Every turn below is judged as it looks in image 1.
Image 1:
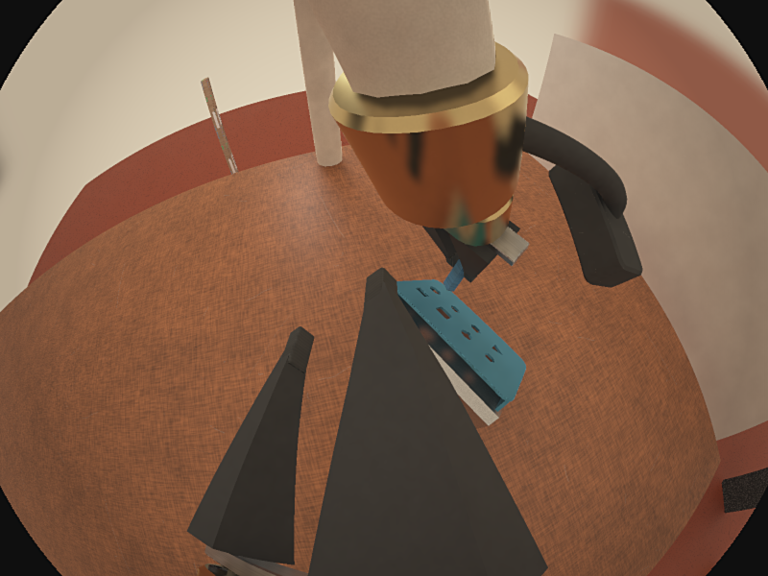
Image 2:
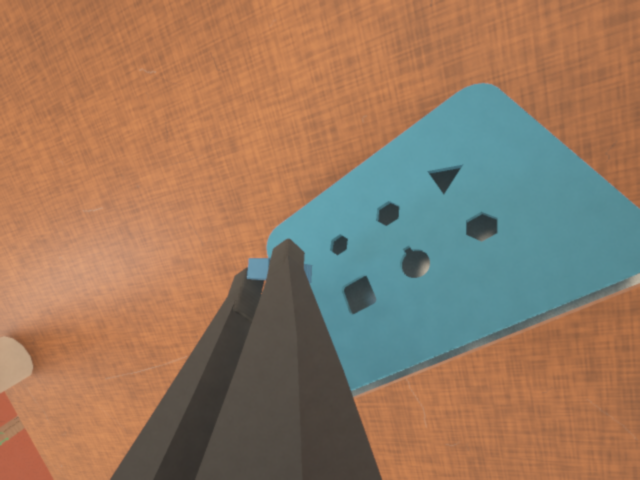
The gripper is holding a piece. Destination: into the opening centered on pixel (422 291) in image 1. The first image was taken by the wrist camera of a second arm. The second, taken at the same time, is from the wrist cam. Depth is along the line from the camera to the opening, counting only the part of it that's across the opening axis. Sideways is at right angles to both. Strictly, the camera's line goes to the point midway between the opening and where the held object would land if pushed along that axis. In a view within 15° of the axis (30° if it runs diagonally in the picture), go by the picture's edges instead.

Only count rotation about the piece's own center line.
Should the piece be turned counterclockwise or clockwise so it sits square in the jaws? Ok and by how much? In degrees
counterclockwise, 29°

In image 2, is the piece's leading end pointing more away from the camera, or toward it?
away

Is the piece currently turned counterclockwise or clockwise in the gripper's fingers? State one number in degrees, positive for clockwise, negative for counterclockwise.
29
